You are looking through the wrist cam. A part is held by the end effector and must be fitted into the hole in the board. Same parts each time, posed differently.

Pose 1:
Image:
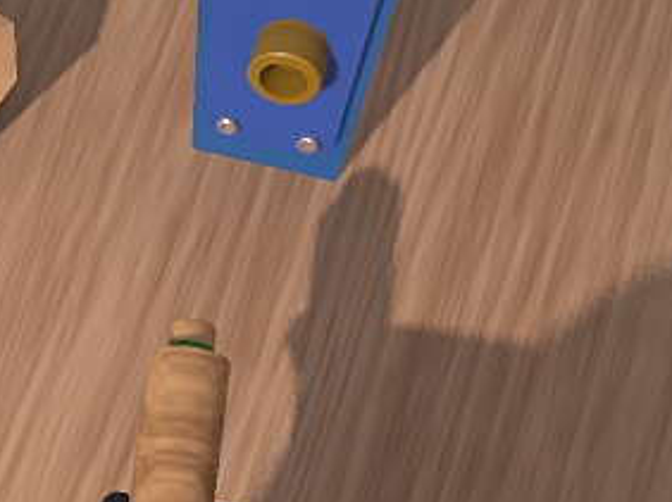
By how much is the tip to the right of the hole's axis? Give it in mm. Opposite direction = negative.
-3.5
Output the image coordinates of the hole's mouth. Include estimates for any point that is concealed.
[283, 81]
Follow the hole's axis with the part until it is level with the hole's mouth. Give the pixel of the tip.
[266, 68]

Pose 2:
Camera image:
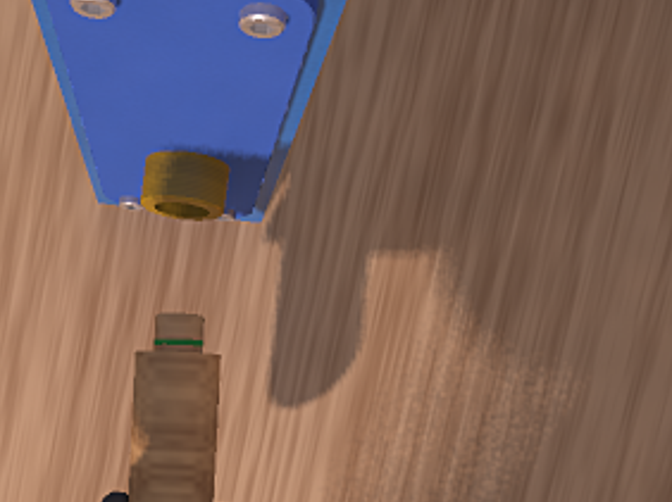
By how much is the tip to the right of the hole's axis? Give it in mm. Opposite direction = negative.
2.0
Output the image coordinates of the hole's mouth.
[181, 210]
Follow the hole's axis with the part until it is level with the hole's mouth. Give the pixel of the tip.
[194, 208]
